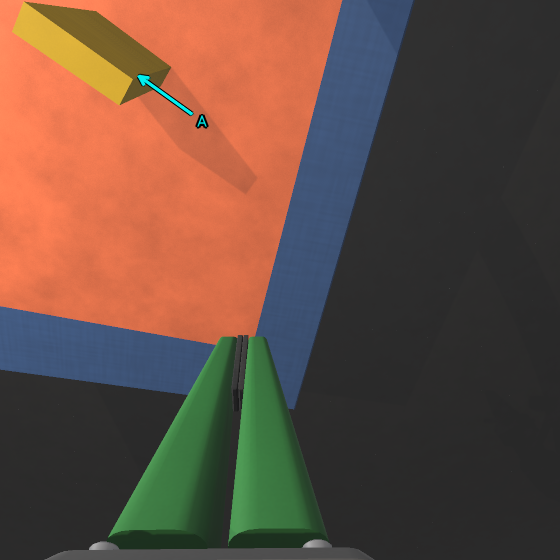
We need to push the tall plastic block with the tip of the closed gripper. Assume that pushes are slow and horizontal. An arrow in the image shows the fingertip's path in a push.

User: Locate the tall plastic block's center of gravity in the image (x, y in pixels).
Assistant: (106, 52)
